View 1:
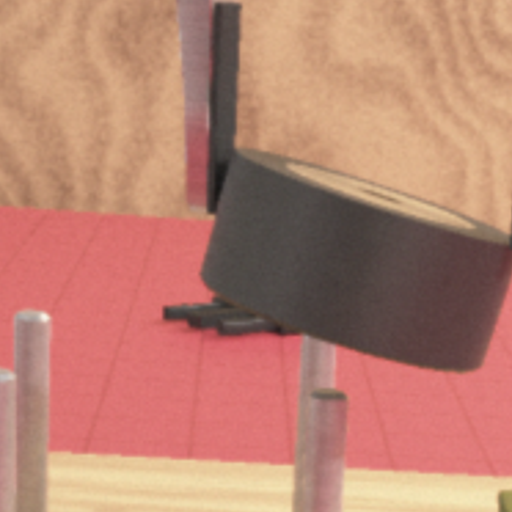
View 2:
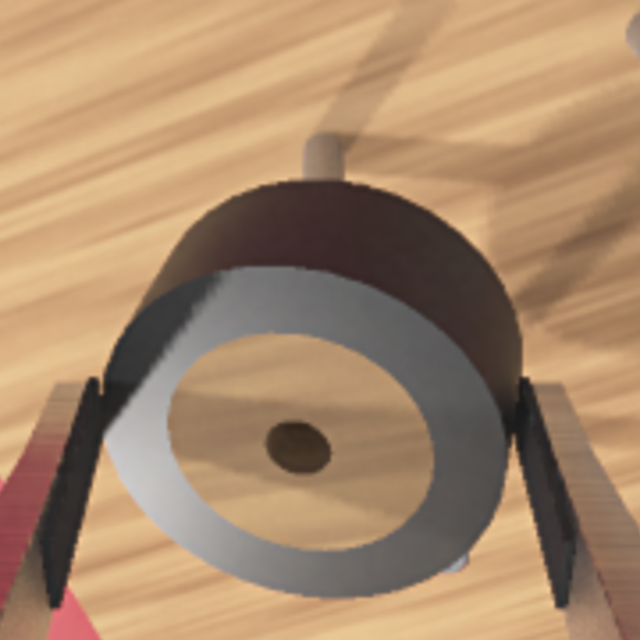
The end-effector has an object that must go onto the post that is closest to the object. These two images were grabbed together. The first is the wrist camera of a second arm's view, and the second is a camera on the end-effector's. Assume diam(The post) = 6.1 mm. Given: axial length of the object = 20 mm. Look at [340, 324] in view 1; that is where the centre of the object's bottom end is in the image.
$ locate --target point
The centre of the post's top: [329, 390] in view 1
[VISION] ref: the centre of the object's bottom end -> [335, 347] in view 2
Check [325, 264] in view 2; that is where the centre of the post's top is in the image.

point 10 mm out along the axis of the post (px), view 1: [333, 323]
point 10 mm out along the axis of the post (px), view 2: [326, 301]
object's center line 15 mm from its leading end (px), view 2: [307, 422]
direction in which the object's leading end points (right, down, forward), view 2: [0.21, -0.61, 0.76]
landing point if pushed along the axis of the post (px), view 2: [334, 313]
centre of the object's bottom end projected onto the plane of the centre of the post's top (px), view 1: [337, 382]
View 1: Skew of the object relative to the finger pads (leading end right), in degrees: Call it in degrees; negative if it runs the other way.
-12.4
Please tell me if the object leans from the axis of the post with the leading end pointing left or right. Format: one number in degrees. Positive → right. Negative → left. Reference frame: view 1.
-13.6
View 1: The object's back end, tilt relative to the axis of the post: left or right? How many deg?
right, 13.6 deg
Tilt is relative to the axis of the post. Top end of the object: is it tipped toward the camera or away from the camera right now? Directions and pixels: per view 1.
away
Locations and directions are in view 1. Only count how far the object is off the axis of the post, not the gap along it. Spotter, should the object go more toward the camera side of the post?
Yes
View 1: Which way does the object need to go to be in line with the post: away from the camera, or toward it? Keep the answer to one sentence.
It needs to go toward the camera.
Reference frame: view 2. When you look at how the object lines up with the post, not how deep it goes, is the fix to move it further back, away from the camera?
No
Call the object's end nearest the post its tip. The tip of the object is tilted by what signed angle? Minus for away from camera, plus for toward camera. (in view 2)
+5.4°
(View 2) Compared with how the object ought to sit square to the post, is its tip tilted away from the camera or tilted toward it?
Toward it
